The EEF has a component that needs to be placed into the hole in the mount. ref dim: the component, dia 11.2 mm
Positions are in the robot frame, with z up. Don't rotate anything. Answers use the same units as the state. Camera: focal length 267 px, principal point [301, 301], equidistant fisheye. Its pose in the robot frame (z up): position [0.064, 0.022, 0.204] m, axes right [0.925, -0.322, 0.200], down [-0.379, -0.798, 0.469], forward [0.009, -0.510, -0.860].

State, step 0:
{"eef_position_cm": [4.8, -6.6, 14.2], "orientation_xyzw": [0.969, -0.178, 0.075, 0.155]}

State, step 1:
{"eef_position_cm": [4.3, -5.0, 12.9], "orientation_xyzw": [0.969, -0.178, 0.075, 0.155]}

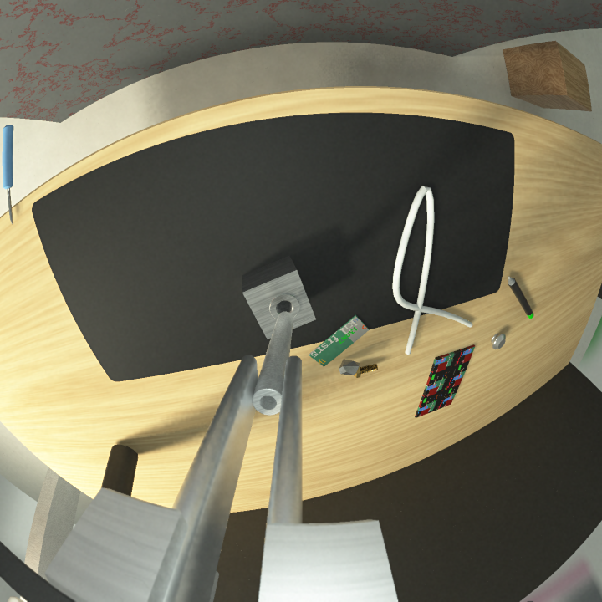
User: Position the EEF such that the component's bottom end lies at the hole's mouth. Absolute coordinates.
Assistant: [4.5, -4.9, 11.6]

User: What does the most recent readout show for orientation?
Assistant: [0.969, -0.178, 0.075, 0.155]

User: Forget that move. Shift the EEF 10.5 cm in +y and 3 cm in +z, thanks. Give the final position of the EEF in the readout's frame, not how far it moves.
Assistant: [4.3, 5.5, 15.9]
